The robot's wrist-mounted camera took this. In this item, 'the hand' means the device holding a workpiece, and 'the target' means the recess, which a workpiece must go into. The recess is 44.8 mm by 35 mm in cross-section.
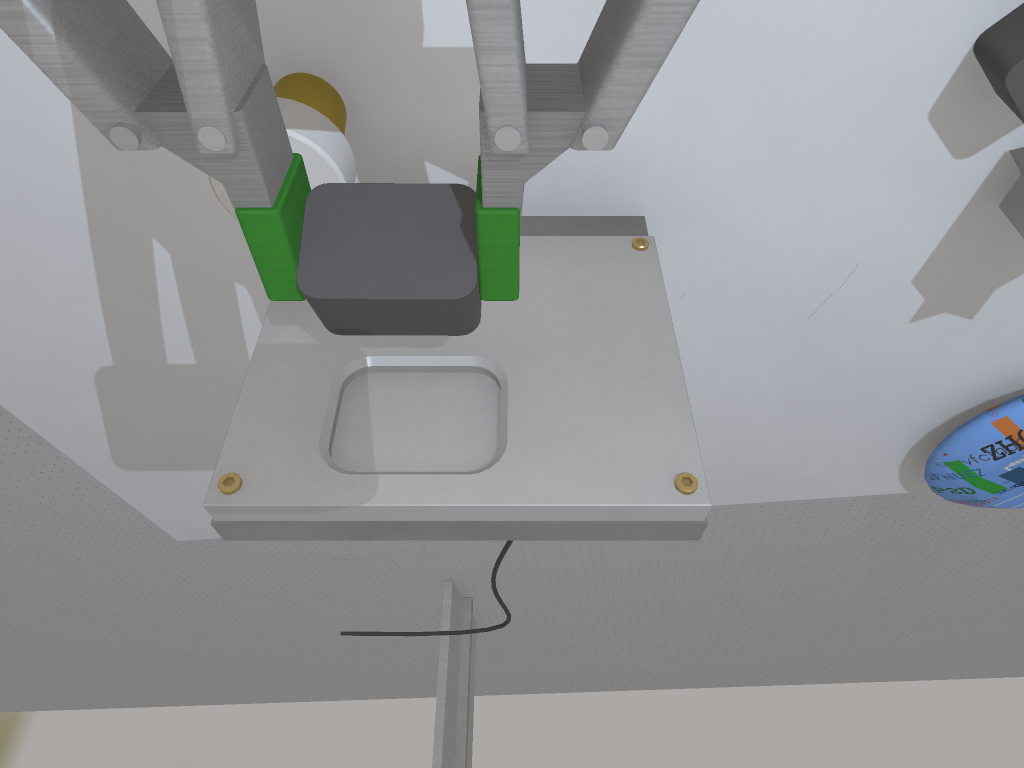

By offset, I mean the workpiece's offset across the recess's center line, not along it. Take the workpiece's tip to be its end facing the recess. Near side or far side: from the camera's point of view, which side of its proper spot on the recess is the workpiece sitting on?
Far side
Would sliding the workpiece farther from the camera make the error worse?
Yes
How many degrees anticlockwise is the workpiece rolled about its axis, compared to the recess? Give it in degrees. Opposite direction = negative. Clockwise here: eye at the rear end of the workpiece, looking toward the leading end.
0.0
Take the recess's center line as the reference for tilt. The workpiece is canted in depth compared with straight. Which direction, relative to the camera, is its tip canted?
Away from the camera
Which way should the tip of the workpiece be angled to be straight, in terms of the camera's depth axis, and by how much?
Toward the camera, 19.8°
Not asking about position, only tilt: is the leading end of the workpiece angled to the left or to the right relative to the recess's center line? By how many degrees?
Right, 4.2°
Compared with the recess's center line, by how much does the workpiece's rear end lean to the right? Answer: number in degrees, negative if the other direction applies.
-4.2
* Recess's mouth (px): (416,411)
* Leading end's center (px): (403,282)
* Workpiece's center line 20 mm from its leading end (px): (389,239)
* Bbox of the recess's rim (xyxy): [321, 361, 500, 467]
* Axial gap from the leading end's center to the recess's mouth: 33 mm
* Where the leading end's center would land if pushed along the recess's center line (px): (419,368)
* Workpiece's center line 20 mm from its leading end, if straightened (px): (391,214)
